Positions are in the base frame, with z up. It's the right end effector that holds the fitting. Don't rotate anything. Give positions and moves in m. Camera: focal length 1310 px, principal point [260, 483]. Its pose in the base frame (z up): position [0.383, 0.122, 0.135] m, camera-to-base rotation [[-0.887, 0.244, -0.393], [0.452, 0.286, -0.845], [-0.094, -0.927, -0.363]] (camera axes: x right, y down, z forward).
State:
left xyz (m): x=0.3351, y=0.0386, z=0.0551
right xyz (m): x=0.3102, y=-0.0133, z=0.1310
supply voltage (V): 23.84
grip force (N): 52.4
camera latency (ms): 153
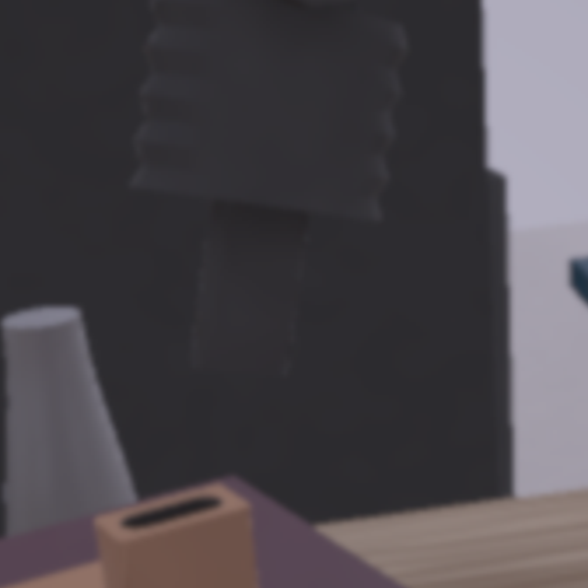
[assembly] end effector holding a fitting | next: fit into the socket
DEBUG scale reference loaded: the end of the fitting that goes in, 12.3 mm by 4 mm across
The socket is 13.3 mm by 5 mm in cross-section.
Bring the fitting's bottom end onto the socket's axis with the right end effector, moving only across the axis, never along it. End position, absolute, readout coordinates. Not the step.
x=0.3175, y=-0.0221, z=0.1310
